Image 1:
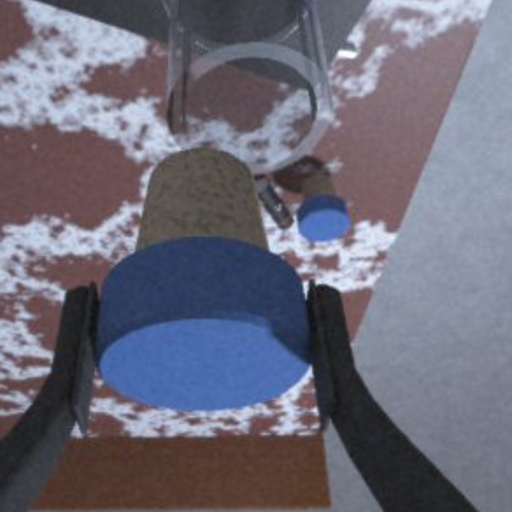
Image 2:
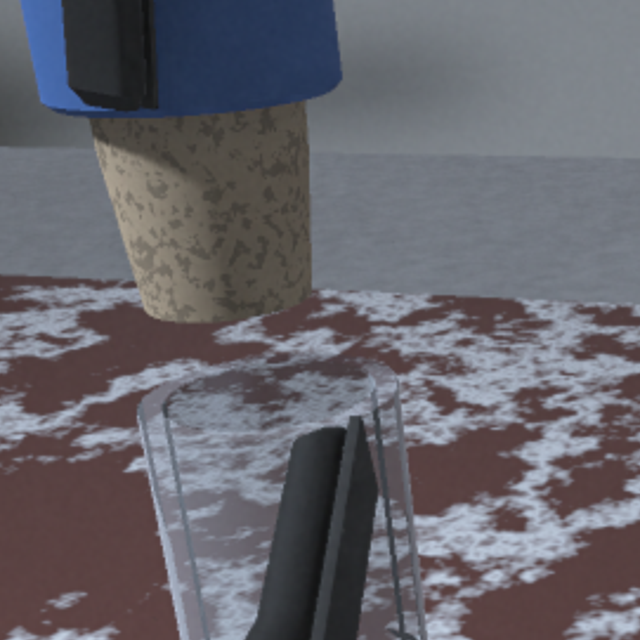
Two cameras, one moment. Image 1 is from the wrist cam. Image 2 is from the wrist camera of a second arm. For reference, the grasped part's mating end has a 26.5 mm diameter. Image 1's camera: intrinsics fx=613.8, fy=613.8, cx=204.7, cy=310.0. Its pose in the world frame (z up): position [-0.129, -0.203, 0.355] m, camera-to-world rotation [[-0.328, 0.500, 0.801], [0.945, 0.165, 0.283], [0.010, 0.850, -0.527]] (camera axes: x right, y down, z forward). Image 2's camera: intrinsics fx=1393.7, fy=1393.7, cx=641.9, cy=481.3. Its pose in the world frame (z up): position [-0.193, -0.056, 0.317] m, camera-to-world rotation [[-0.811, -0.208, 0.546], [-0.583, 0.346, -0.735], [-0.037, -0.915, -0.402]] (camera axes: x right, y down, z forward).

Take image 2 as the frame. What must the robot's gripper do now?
Move the grasped part 3.3 mm to the right and 13.8 mm nearer to the camera. Then slide it straight in.
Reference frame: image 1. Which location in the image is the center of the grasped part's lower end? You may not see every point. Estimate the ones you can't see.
x=201, y=187
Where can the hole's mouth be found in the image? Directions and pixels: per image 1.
x=249, y=116
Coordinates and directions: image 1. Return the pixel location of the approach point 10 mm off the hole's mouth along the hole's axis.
x=251, y=151
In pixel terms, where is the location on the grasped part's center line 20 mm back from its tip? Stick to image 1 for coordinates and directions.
x=202, y=265
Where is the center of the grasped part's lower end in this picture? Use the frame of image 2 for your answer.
x=229, y=298
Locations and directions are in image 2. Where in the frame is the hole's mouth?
x=270, y=393
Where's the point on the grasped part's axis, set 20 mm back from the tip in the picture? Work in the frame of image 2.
x=205, y=149
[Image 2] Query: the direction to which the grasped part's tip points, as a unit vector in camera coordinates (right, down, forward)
[0.04, 0.91, 0.40]
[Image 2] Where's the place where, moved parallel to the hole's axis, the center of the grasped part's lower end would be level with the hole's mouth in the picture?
x=240, y=364
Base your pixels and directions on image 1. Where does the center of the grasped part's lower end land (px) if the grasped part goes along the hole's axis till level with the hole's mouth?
x=201, y=154
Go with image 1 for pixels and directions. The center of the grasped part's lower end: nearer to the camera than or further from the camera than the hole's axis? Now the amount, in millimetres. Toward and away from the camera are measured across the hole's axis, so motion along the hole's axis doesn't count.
9.8 mm further
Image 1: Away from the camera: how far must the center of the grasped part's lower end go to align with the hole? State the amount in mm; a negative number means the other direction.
-9.8
